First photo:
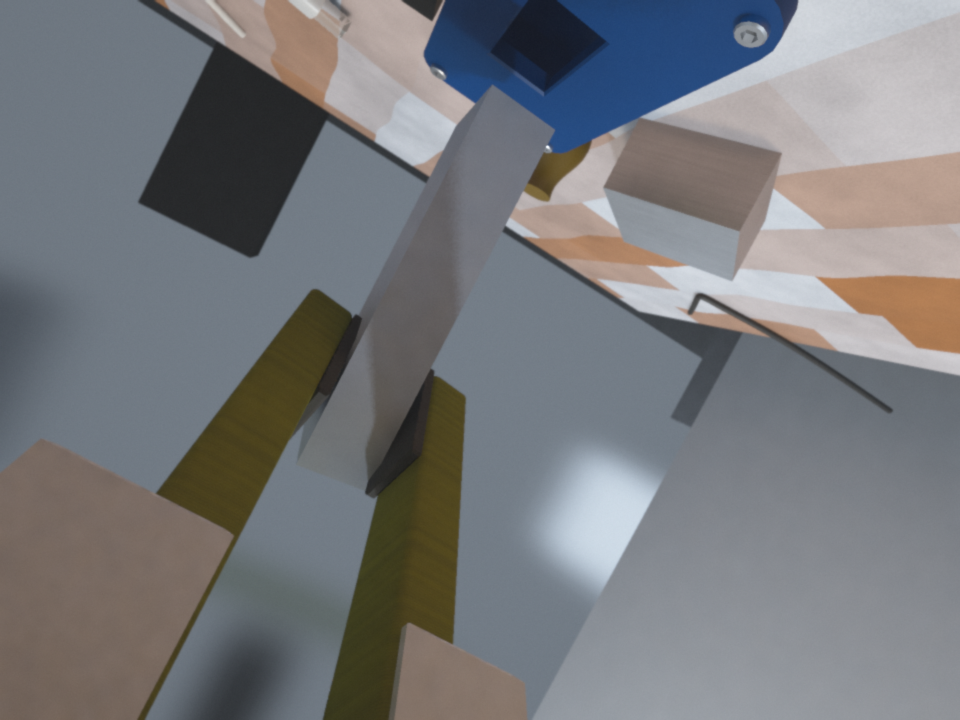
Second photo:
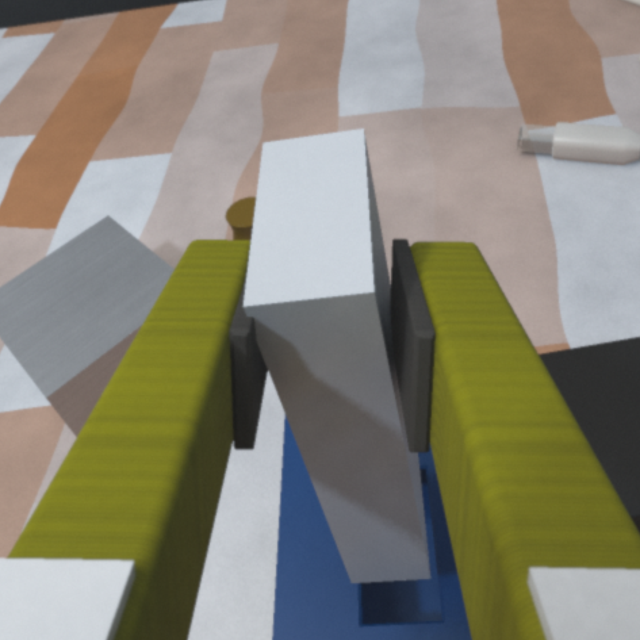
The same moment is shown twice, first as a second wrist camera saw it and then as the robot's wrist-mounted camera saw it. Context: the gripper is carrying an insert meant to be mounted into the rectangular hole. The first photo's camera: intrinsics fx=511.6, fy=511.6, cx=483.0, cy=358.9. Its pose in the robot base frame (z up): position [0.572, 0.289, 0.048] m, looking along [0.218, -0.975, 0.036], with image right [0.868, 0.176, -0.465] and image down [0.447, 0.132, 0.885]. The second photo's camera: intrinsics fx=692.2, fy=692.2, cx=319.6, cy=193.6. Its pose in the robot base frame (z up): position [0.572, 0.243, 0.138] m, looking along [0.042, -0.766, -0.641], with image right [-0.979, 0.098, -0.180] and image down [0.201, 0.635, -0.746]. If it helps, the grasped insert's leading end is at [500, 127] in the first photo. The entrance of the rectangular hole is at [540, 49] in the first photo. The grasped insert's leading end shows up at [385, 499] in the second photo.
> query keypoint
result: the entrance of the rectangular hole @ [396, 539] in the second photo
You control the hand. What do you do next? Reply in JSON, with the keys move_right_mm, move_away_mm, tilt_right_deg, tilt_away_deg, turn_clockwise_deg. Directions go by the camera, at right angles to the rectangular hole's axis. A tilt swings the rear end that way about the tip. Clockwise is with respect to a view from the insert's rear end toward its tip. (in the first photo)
{"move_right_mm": 0.1, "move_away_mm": 0.0, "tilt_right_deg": 0, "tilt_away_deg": 0, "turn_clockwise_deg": 0}
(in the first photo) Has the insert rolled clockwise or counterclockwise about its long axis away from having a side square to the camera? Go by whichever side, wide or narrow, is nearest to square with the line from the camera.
Clockwise
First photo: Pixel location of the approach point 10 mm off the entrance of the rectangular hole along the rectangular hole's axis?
[518, 93]
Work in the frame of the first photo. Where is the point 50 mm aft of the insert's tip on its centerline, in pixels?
[388, 342]
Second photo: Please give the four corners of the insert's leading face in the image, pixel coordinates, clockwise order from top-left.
[348, 433], [415, 427], [430, 578], [351, 583]
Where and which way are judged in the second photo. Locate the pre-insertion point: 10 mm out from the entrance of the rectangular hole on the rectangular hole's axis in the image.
[390, 518]
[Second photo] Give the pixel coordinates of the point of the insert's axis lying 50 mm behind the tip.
[344, 338]
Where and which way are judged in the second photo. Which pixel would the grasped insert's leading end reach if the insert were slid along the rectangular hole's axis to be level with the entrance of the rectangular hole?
[396, 539]
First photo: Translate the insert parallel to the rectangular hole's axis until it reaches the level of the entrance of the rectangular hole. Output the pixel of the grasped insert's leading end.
[540, 49]
